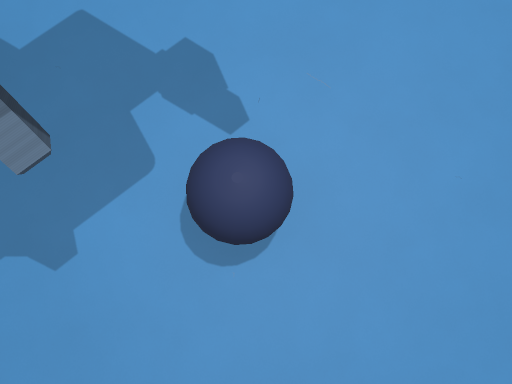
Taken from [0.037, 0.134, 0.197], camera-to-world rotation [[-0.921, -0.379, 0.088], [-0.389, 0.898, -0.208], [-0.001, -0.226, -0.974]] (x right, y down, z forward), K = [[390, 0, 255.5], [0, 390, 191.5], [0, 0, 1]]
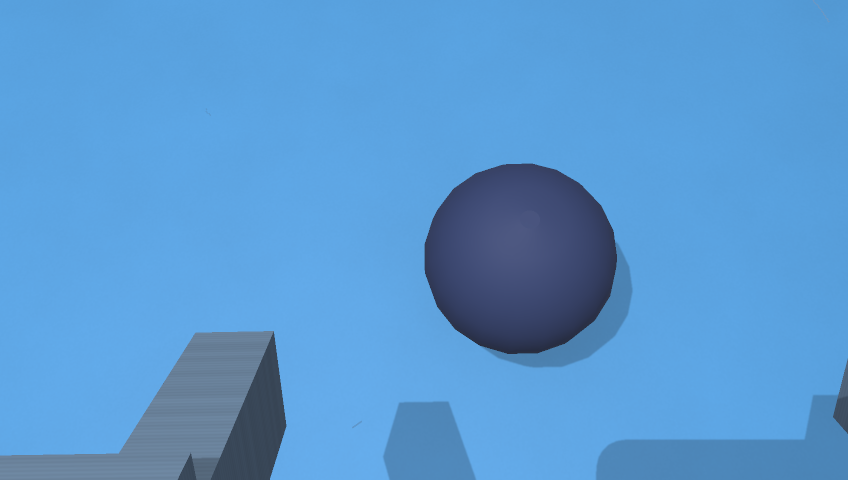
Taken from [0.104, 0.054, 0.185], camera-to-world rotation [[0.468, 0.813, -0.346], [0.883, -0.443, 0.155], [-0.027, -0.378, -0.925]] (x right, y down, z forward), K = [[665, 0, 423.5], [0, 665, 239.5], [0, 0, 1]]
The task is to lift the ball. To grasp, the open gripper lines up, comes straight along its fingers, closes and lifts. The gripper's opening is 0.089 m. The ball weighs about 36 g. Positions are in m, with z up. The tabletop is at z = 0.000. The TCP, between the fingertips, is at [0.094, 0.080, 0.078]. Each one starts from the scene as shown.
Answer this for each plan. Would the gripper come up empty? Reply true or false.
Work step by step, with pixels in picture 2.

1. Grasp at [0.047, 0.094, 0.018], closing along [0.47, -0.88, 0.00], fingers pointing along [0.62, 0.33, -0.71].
Open fingertips: [377, 374] and [554, 120]
Their height above the table: 0.018 m
Way in: clear.
The fingers overlap it by 0.018 m from their tips.
Width at the pads: 0.044 m
Once gripped, the pads press on it about 20° from head-on.
Weight: about 36 g
Center of mass: [518, 258]
The pads can hold that.
Answer: false

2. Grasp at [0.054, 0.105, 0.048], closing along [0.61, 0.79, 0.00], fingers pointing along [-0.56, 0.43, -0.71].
Open fingertips: [345, 162] and [735, 215]
Their height above the table: 0.048 m
Way in: clear.
The fingers overlap it by 0.009 m from their tips.
They meet a corner or a slope.
That's too steep for friction to hold.
Answer: true
